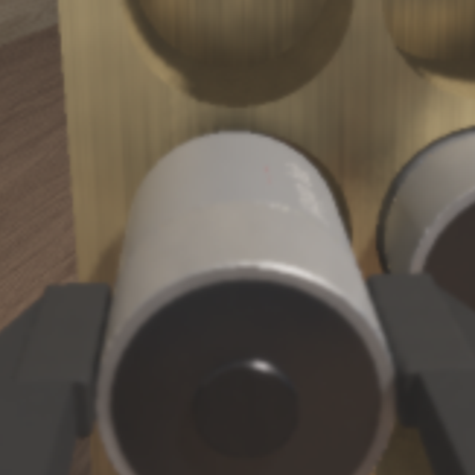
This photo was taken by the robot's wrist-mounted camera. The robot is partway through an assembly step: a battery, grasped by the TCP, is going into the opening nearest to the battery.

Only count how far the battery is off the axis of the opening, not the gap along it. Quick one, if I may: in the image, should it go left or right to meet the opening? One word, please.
right
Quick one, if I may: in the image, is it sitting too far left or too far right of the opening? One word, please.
left
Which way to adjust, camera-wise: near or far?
Far.
